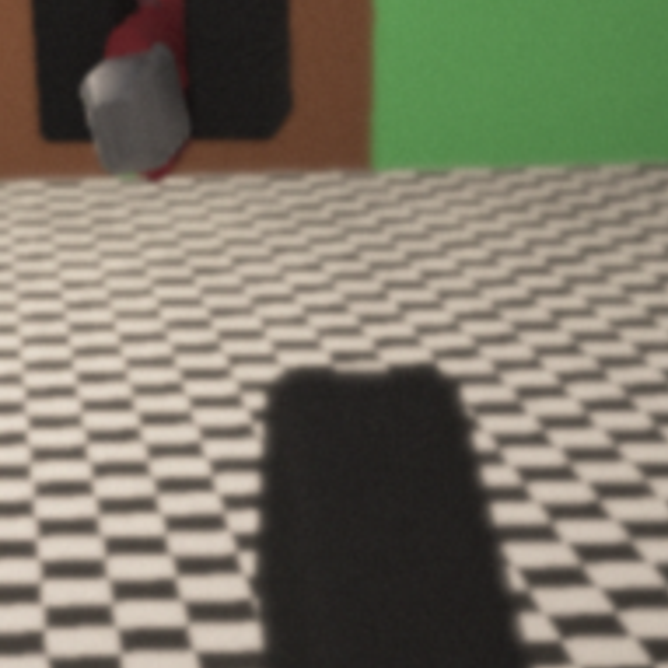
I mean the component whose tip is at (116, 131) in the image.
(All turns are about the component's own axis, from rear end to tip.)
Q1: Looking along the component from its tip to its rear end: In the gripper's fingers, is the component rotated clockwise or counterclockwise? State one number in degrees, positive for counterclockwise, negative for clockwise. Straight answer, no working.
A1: 11.1
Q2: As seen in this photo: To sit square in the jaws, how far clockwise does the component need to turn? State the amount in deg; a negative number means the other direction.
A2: 11.1
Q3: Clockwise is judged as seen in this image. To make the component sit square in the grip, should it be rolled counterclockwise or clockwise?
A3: Clockwise
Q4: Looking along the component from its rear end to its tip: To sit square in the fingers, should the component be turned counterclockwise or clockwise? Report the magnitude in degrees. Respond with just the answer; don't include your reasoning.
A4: Counterclockwise, 11.1°
